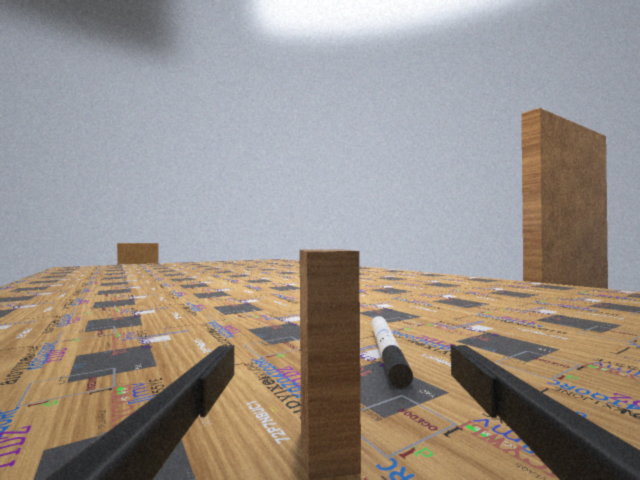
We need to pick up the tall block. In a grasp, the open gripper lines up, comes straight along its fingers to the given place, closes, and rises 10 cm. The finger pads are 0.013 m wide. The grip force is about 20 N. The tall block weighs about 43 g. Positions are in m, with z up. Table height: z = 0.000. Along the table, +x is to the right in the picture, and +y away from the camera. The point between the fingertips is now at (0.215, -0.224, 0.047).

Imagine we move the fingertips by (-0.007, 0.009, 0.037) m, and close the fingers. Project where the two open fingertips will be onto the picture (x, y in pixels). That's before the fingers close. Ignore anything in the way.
(224, 272) and (426, 271)

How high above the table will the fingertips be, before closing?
0.084 m

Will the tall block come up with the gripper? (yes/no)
yes

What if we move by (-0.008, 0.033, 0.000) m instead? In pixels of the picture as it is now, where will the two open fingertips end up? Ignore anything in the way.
(236, 337) and (410, 337)

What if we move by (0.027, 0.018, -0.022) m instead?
(299, 392) and (492, 392)

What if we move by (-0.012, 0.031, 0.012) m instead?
(227, 315) and (404, 315)

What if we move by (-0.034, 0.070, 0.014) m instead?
(210, 299) and (354, 299)

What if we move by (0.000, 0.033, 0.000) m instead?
(250, 337) and (425, 337)

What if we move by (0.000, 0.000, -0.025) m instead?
(234, 417) and (450, 417)
